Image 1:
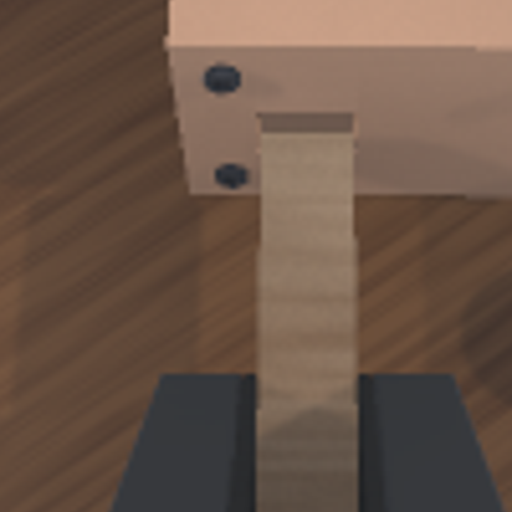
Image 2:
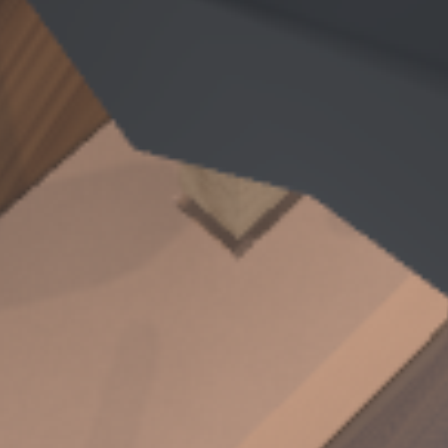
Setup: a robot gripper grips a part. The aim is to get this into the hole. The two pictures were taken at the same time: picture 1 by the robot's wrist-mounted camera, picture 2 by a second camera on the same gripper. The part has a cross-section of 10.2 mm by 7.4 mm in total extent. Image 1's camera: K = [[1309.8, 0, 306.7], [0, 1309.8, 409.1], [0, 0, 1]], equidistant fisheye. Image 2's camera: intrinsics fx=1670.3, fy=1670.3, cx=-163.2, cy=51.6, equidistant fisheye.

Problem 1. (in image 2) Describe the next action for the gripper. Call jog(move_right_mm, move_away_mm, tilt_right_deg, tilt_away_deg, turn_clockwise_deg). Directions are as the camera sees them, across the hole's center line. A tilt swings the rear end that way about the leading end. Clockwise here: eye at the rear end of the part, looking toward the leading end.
jog(-0.1, 0.1, 0, 0, 0)
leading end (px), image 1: (307, 145)
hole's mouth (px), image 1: (307, 132)
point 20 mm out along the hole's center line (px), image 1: (307, 287)
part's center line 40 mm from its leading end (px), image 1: (307, 479)
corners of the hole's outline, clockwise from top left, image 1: (259, 113), (355, 113), (353, 150), (261, 150)
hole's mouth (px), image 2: (246, 189)
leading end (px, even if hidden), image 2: (247, 181)
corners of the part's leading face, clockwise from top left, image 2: (191, 191), (256, 131), (303, 171), (237, 232)
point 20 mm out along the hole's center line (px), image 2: (249, 80)
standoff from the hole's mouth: 1.8 mm
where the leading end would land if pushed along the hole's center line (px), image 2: (246, 190)
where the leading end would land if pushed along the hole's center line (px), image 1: (307, 132)
